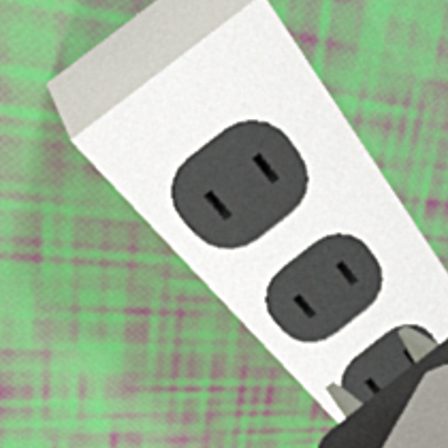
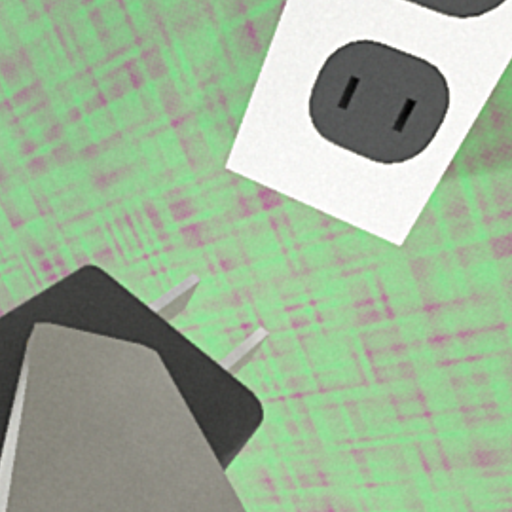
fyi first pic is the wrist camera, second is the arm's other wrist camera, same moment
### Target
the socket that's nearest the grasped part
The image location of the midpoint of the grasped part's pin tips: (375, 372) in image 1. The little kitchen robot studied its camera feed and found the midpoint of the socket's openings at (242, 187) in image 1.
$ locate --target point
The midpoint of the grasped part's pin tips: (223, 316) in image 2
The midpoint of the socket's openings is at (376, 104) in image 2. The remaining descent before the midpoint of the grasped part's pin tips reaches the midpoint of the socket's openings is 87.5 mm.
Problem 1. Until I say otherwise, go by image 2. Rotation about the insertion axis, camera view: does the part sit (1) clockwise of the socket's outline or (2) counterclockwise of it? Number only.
1
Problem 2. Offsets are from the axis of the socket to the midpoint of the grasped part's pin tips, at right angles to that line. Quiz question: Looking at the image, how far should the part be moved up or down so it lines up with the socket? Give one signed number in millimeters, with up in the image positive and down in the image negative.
+5.8 mm
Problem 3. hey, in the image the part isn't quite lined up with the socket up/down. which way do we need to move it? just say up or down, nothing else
up
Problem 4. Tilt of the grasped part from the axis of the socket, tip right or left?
right
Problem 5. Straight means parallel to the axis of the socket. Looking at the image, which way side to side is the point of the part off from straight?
Right
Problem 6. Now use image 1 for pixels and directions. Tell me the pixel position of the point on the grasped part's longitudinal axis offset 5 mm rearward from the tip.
(392, 384)
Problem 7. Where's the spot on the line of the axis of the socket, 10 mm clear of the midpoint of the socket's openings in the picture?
(255, 203)
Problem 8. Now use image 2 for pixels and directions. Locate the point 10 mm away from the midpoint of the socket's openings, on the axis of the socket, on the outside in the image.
(364, 118)
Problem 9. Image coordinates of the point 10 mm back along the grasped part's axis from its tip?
(185, 346)
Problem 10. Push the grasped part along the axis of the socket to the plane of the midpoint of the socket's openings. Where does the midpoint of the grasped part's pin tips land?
(368, 131)
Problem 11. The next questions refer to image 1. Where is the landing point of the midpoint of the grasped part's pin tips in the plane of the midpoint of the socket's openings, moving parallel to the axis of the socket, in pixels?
(220, 169)
